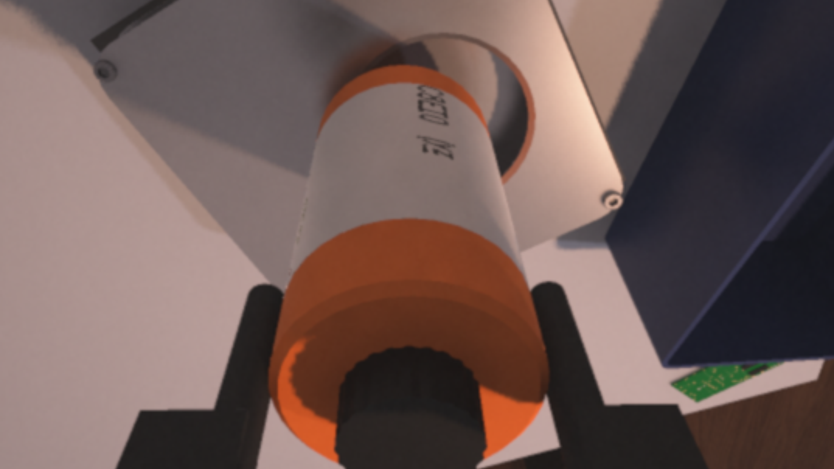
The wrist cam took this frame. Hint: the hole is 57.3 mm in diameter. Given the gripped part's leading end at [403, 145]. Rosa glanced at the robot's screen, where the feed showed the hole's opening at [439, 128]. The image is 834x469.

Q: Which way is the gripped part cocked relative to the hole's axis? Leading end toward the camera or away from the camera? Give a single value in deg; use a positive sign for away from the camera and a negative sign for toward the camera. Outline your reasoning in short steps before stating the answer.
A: Leading end at [403, 145]
50 mm back along its center line: [405, 234]
If it were straight, that would be at [405, 234]
The difference has a component of 0.4 px toward the camera
At about 3.21 px/mm, that's 0.4 / 3.21 = 0.1 mm
Its tail end leans asin(0.1 / 50) = 0° that way
Answer: 0
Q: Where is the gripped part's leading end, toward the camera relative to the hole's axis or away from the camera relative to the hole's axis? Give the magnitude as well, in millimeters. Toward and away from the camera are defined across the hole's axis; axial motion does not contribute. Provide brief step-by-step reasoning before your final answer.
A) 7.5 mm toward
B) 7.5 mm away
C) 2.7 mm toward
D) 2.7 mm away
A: Leading end at [403, 145], hole at [439, 128]
Gap along the axis ≈ 4.2 mm
Pushed straight in, it lands at [402, 139]
Its miss has a component of 7.8 px away from the camera
Scale that way ≈ 2.84 px/mm
Offset = 7.8 / 2.84 = 2.7 mm
Answer: D
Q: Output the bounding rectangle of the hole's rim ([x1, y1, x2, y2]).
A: [350, 40, 529, 204]
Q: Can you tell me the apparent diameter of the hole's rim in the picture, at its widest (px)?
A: 179 px
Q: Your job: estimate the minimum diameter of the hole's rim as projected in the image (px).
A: 163 px
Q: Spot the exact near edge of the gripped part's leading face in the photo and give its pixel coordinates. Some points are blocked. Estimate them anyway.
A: [395, 69]
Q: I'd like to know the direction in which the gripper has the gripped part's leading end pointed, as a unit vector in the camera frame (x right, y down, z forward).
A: [-0.02, -0.59, 0.81]
